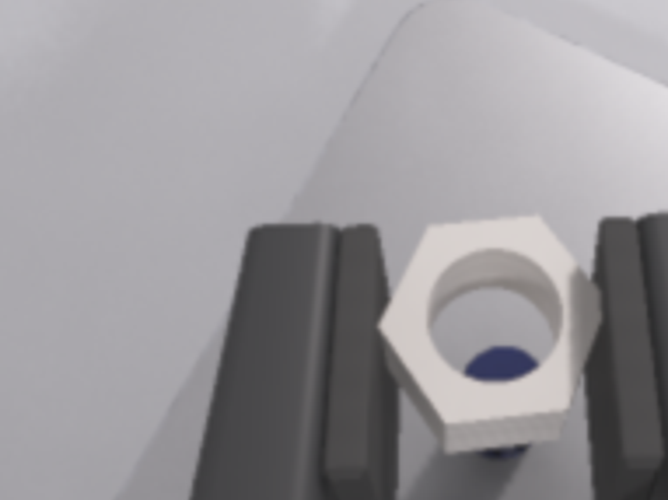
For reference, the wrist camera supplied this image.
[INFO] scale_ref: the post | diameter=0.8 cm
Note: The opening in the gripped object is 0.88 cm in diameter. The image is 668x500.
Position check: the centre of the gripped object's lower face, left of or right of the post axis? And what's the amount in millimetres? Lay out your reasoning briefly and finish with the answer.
Lower end at [491, 349], post at [504, 392]
Gap along the axis ≈ 19.3 mm
Pushed straight on, it lands at [489, 384]
Its miss has a component of 14.4 px left
Scale that way ≈ 11.9 px/mm
Offset = 14.4 / 11.9 = 1.2 mm
Answer: 1.2 mm left
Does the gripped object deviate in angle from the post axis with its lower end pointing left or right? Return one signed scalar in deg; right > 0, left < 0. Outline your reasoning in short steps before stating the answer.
Lower end at [491, 349]
10 mm back along its center line: [496, 294]
If it were straight, that would be at [492, 324]
The difference has a component of 4.4 px right
At about 16.29 px/mm, that's 4.4 / 16.29 = 0.3 mm
Its top leans asin(0.3 / 10) = 2° that way, so its lower end points left
Answer: -2
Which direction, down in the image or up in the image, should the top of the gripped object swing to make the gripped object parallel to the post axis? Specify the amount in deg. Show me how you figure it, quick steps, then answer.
Lower end at [491, 349]
10 mm back along its center line: [496, 294]
If it were straight, that would be at [492, 324]
The difference has a component of 31.3 px up in the image
At about 16.81 px/mm, that's 31.3 / 16.81 = 1.9 mm
Its top leans asin(1.9 / 10) = 11° that way, so its lower end points down in the image
Answer: 11° down
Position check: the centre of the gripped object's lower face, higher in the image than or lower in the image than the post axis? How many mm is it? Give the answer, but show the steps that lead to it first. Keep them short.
Lower end at [491, 349], post at [504, 392]
Gap along the axis ≈ 19.3 mm
Pushed straight on, it lands at [489, 384]
Its miss has a component of 8.2 px up in the image
Scale that way ≈ 12.67 px/mm
Offset = 8.2 / 12.67 = 0.6 mm
Answer: 0.6 mm higher
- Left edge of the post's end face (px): [458, 392]
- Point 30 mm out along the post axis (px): [512, 334]
